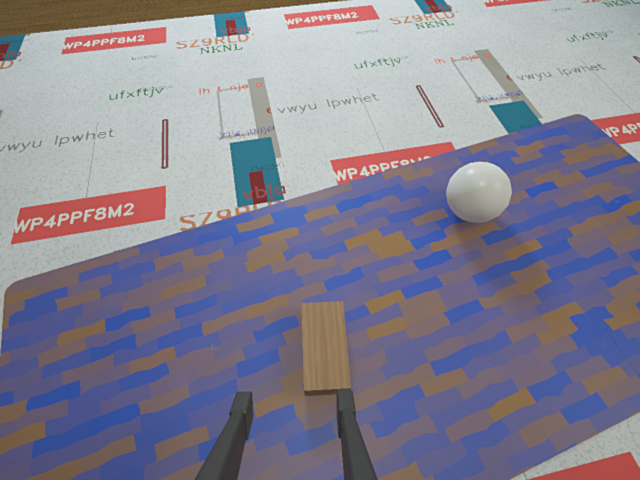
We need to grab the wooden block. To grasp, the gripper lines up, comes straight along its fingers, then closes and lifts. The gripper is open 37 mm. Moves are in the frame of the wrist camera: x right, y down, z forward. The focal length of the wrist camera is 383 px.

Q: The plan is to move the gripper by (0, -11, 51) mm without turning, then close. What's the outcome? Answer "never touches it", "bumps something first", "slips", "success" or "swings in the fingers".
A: bumps something first

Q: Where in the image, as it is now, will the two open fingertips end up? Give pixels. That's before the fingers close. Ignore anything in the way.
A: (269, 346) and (333, 345)

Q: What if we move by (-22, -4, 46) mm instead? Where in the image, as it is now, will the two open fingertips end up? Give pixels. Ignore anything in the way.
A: (227, 362) and (293, 361)

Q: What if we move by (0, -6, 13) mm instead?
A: (257, 380) and (335, 379)

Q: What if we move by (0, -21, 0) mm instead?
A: (253, 356) and (336, 355)

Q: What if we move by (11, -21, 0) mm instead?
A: (277, 356) and (360, 355)

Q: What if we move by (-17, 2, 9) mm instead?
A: (219, 401) and (299, 399)

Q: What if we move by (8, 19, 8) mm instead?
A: (272, 437) and (351, 436)

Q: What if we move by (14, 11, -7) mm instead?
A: (283, 438) and (370, 436)
